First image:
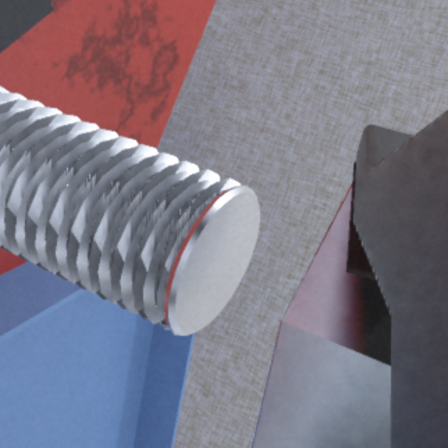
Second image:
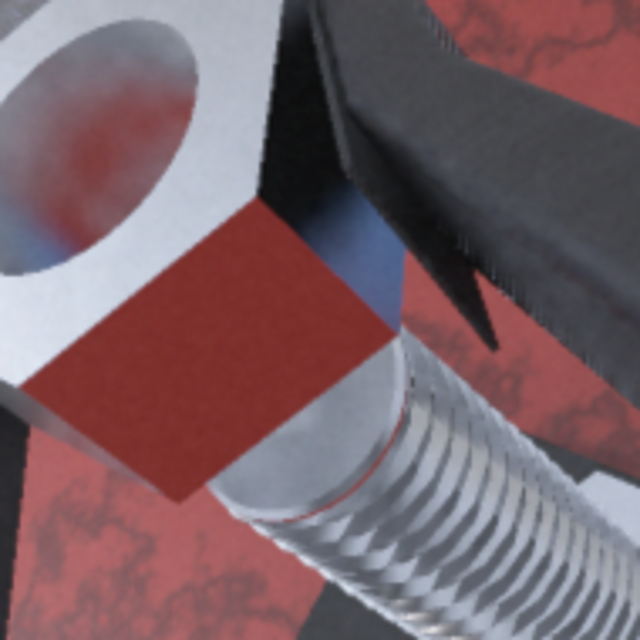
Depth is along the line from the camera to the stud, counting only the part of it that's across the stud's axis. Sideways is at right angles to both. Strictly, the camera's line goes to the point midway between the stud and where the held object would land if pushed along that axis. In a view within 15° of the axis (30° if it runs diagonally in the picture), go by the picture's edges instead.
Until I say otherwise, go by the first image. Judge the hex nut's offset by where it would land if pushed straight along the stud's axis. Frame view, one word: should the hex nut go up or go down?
up
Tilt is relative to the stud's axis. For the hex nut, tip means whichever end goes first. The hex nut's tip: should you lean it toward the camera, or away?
away
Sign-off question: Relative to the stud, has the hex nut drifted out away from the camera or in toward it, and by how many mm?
Out away from the camera, 5 mm
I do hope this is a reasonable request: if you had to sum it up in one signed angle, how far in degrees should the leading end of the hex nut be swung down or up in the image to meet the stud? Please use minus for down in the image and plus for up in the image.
+2°
